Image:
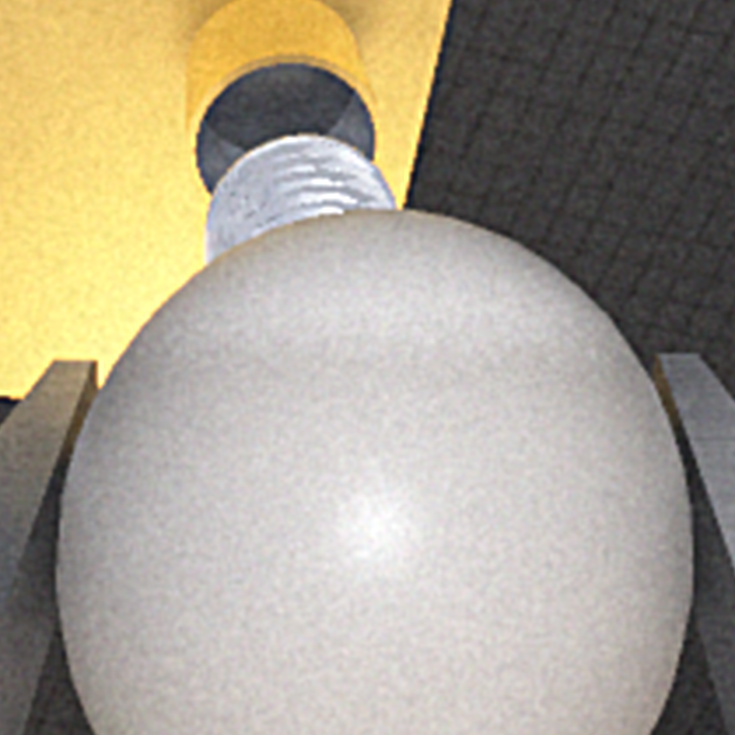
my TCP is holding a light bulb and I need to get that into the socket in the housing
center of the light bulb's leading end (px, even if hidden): (299, 218)
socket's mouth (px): (286, 147)
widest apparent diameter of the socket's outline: 183 px
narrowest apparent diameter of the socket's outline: 164 px
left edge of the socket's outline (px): (196, 165)
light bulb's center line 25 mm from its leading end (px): (325, 321)
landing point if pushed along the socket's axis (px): (286, 147)
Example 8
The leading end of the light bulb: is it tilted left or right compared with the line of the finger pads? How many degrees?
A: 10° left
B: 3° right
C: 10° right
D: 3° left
A
